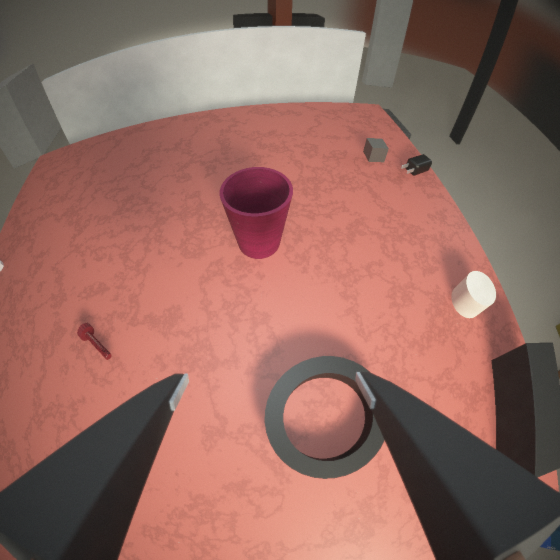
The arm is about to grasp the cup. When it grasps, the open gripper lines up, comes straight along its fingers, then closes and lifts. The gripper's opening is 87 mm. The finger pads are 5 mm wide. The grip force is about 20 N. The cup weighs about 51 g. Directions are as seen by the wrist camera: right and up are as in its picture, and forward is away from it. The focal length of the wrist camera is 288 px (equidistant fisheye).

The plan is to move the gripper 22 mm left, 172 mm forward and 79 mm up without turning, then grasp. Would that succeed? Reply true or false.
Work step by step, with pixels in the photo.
Open fingertips: (216, 254) and (295, 253)
Their height above the table: 8 mm
Way in: clear.
The fingers overlap it by 8 mm from their tips.
They only catch its edge, so the first finger pushes it aside.
Answer: false
